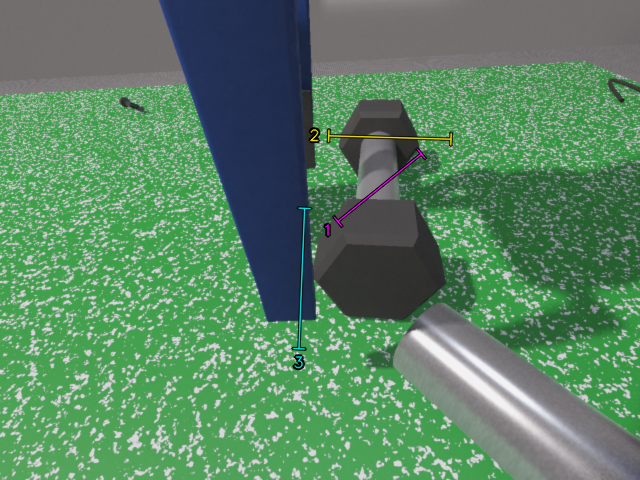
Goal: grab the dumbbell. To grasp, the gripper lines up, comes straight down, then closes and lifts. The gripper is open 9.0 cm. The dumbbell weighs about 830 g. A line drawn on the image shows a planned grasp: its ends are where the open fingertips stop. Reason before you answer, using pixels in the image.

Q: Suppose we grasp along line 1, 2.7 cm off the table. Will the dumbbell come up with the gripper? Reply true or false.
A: Open fingertips: (337, 221) and (421, 153)
Way in: a finger hits the dumbbell at (342, 212).
Answer: false
